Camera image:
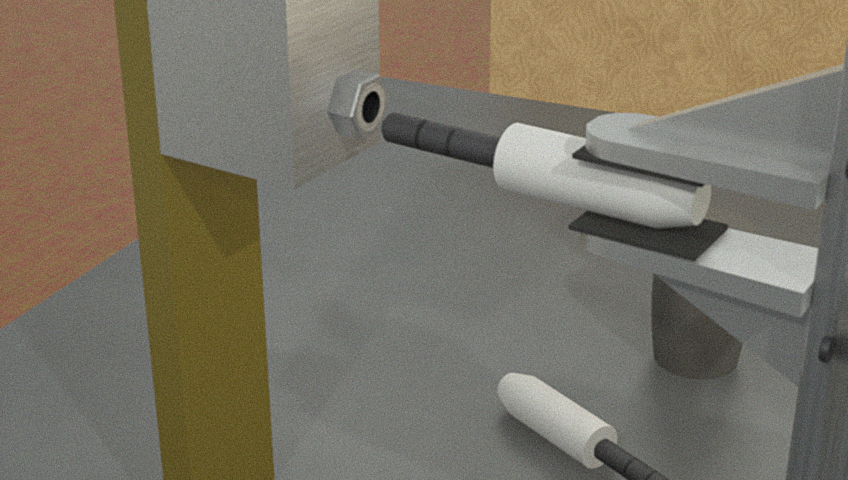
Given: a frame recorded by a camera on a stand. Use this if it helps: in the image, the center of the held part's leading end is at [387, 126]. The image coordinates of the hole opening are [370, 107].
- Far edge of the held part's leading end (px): [393, 127]
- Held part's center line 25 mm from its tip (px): [489, 151]
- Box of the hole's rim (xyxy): [361, 90, 380, 123]
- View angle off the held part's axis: 56°
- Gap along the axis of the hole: 8.8 mm
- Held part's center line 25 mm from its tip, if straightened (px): [492, 150]
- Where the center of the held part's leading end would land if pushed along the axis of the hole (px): [352, 118]
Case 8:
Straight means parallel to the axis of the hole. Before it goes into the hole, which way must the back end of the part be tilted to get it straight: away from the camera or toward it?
The back end must be tilted 2° away from the camera.
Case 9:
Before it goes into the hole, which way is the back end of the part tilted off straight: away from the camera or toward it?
The back end is tilted 2° toward the camera.
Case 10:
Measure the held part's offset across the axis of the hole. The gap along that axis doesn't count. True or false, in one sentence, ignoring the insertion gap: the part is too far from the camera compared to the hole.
False, it is not too far from the camera.
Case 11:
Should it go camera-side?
No.
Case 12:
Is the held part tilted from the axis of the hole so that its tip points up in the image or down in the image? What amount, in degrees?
1° up
